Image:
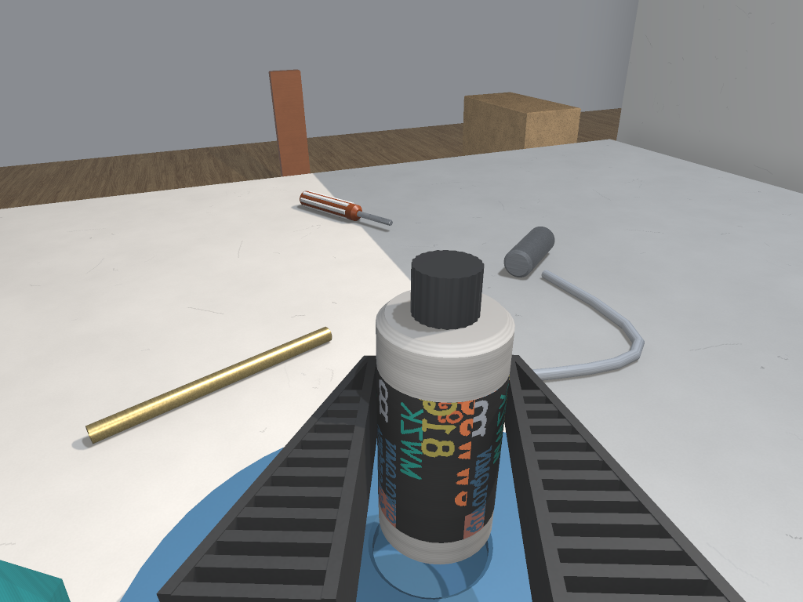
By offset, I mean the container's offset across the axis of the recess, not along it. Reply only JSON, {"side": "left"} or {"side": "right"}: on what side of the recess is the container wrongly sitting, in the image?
{"side": "right"}
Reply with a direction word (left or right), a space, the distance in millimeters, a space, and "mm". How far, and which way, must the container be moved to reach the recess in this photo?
left 1.3 mm
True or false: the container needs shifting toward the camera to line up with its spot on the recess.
False
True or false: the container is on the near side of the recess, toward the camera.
True
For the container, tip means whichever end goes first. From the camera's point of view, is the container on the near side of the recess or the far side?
The near side.
